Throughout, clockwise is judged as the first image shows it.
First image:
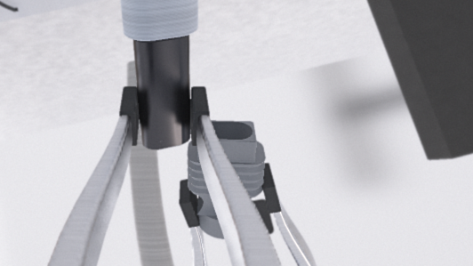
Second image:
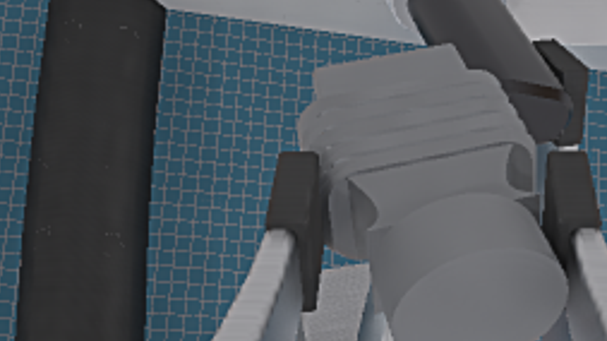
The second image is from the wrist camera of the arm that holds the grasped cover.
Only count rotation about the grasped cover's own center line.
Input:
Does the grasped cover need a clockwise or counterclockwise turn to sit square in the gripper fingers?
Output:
Counterclockwise
